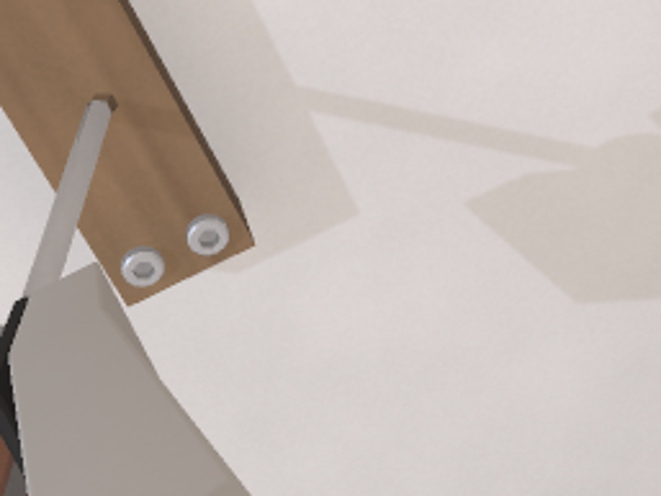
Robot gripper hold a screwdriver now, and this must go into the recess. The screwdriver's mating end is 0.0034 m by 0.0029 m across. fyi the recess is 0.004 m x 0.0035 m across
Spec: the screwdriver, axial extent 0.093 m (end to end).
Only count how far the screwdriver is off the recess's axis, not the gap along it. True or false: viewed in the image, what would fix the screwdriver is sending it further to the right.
True
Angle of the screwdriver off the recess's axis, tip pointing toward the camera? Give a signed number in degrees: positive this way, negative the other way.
0.2
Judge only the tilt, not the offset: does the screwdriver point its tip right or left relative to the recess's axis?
right
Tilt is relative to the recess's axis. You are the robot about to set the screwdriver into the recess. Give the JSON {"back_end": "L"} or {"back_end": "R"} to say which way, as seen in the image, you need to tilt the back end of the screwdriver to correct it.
{"back_end": "R"}
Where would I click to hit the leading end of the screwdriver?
x=98, y=109
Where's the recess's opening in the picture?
x=102, y=105
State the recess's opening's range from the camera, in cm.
21.2 cm
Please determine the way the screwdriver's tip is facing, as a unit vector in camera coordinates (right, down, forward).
[0.12, -0.55, 0.83]
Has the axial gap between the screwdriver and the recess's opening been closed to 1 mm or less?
yes
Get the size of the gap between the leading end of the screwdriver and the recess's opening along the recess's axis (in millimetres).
0.6 mm
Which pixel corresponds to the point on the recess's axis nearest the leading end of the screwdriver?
x=103, y=107
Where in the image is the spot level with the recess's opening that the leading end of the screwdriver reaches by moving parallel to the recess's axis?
x=98, y=107
